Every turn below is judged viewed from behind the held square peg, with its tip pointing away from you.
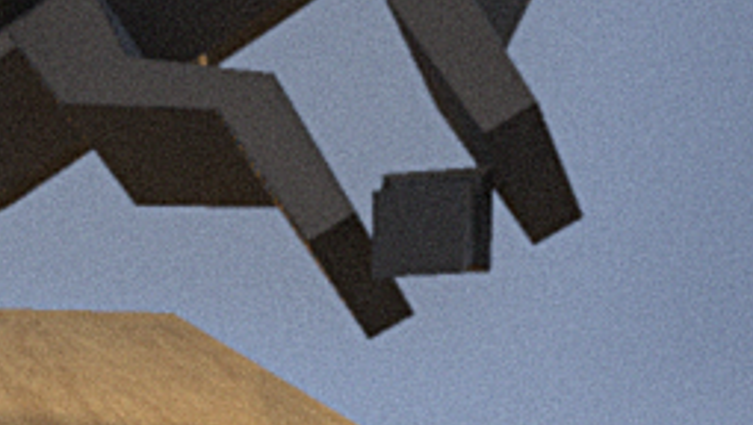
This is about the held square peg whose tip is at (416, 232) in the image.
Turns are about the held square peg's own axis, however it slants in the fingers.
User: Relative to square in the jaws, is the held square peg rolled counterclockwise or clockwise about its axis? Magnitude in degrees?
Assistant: 29.1 degrees counterclockwise
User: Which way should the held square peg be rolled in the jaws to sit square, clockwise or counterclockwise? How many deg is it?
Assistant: 29.1 degrees clockwise
